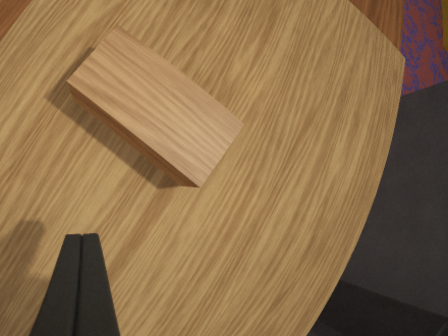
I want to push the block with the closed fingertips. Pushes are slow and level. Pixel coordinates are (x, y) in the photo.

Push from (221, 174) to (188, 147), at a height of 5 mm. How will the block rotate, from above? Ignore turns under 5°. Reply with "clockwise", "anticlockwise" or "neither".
neither
